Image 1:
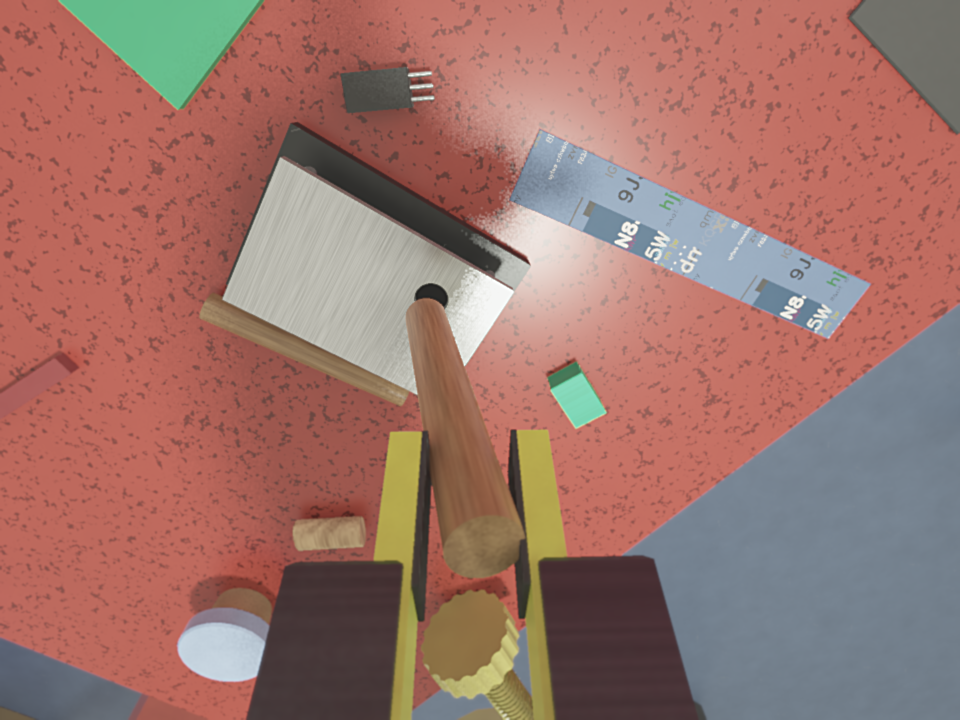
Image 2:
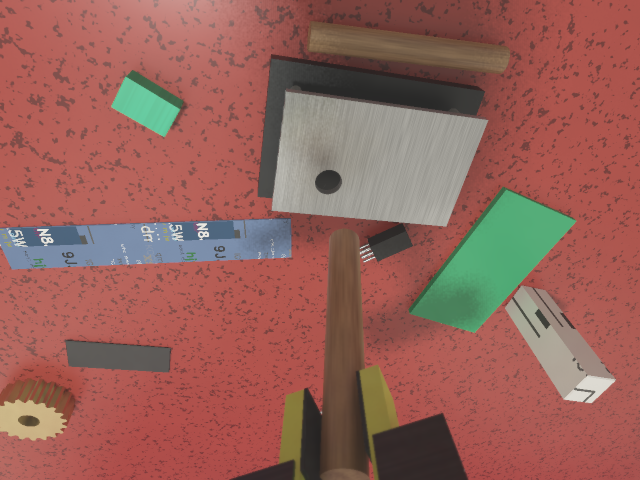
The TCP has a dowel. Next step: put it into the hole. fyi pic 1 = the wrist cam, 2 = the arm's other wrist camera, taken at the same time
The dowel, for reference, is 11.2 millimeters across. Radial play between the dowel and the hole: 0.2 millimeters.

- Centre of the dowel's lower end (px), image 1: [425, 317]
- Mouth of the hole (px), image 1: [431, 299]
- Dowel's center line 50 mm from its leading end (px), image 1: [450, 414]
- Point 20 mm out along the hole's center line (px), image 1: [427, 322]
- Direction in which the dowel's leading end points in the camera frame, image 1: [-0.18, -0.44, 0.88]
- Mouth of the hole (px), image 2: [328, 182]
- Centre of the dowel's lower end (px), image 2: [344, 240]
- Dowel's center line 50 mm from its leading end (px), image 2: [344, 352]
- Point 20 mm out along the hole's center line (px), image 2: [334, 206]
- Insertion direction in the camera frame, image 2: [-0.10, -0.57, 0.81]
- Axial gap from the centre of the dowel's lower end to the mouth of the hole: 33 mm
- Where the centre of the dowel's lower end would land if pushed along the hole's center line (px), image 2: [332, 196]
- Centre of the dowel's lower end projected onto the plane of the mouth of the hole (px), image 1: [432, 278]
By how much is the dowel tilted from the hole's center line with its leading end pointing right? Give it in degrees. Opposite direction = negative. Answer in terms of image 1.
-9
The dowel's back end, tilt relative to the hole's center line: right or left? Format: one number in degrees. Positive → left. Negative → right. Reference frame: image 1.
-9
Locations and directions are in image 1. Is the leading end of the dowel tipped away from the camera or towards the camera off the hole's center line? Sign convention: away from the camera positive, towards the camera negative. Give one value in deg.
3
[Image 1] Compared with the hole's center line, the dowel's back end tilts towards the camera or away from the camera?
Towards
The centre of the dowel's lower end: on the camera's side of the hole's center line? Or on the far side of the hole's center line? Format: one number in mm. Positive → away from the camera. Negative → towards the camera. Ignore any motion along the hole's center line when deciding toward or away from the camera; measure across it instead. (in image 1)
-7
